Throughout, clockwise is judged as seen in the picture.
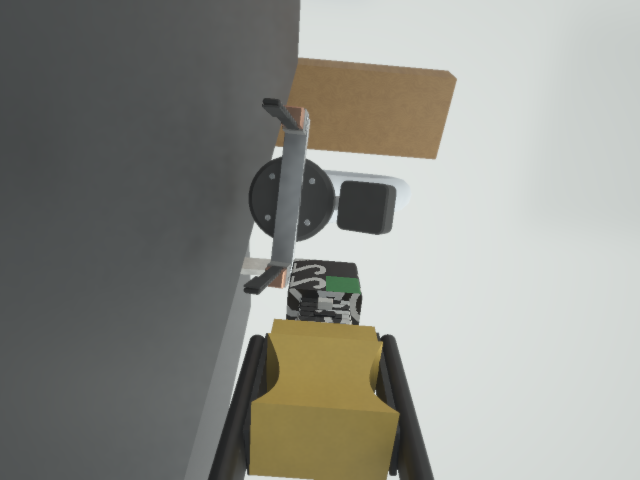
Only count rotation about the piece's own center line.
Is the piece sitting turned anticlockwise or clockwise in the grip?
Clockwise

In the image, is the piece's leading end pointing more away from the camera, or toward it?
Away
